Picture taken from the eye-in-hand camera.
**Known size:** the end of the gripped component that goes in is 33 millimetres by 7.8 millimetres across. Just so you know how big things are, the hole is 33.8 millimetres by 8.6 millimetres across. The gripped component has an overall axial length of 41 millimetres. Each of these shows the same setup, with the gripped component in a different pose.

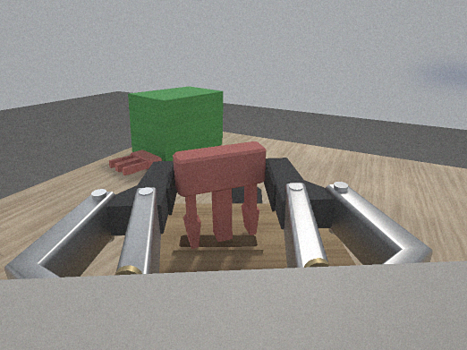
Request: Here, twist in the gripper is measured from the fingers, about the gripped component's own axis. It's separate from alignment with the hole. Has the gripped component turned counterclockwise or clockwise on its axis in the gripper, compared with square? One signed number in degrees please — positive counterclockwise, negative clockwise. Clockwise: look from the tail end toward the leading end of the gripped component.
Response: 16
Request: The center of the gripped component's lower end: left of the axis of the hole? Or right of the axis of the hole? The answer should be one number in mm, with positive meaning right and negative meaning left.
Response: 1.8
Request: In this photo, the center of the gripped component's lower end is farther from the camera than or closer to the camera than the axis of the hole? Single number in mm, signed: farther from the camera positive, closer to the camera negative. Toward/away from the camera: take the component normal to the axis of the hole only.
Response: 2.0
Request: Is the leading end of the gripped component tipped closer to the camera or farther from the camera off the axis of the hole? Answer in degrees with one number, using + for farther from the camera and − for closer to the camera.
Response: 3
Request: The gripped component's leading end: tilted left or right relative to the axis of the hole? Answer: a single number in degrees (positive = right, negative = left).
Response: 2
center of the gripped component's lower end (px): [222, 235]

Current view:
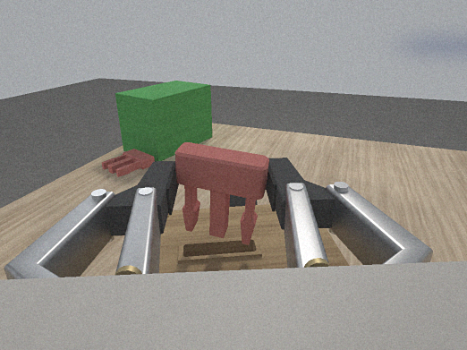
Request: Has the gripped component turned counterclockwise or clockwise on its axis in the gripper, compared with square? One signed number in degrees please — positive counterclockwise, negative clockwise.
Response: -17
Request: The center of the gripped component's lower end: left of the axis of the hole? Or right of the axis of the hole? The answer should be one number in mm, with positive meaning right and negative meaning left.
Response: -0.1
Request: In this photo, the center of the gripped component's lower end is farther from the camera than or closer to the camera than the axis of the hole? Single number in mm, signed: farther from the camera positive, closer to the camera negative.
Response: 0.0
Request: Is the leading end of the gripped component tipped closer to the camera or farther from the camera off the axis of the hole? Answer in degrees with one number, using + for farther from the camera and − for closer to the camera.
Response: 8
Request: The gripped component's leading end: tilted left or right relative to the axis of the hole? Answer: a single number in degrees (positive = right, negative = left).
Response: -3
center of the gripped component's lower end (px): [218, 231]

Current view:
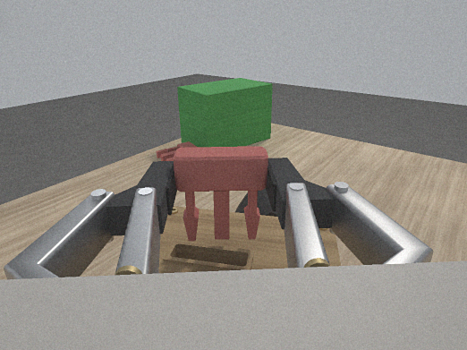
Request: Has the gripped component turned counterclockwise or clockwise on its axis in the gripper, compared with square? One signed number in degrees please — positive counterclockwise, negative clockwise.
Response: 0
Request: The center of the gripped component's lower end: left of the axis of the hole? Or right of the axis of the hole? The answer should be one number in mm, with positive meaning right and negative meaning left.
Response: 6.0
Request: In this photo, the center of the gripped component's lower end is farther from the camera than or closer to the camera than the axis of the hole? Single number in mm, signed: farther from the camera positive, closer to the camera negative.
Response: 6.0
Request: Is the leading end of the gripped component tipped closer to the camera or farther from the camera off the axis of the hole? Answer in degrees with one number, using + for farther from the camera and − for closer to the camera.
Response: 3
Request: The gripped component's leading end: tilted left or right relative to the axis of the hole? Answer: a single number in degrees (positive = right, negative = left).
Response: -1
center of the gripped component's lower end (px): [222, 234]

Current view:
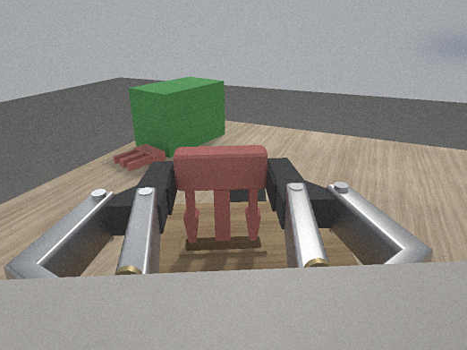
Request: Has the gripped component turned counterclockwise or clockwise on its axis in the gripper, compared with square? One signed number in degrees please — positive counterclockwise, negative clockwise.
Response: 0
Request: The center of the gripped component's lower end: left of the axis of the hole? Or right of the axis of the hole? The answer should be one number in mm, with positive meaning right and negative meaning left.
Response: 0.0
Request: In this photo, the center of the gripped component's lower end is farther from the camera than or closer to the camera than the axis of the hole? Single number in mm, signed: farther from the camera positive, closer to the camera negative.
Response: 0.0
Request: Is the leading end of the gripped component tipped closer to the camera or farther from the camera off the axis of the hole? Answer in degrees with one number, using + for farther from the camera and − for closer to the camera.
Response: 0
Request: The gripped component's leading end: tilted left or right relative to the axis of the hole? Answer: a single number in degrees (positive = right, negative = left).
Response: 0
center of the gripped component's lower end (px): [222, 235]

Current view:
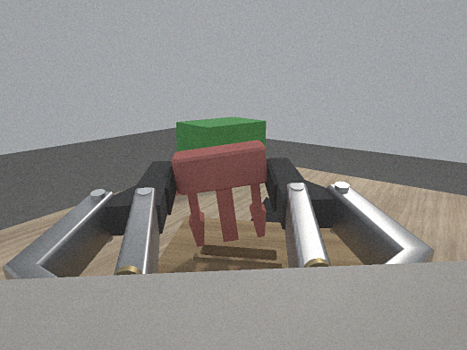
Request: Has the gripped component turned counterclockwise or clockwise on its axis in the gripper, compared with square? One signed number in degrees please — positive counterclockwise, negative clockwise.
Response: 3
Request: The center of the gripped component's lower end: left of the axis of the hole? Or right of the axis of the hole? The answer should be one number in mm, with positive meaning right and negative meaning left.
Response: -3.6
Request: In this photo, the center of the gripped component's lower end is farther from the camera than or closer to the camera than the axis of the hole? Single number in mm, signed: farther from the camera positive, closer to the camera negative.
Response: 0.5
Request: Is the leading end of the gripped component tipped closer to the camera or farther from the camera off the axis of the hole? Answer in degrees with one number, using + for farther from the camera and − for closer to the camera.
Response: 9
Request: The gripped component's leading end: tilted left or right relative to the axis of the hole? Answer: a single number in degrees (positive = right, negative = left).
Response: 7
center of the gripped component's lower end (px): [230, 236]

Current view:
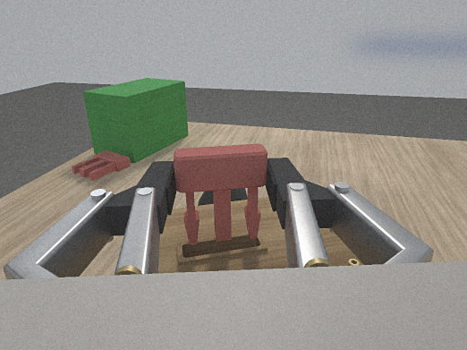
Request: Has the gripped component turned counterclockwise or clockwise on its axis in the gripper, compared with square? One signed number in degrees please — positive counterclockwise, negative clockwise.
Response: 5
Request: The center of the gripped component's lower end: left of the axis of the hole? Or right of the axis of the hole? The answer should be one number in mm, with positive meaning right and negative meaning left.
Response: 0.8
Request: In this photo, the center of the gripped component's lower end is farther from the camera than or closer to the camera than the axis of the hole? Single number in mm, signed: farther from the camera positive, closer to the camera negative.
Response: 3.7
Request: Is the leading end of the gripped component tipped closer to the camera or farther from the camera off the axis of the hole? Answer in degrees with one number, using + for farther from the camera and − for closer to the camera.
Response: 0
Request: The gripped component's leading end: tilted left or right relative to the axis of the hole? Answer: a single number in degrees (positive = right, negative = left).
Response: 0
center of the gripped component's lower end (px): [222, 235]
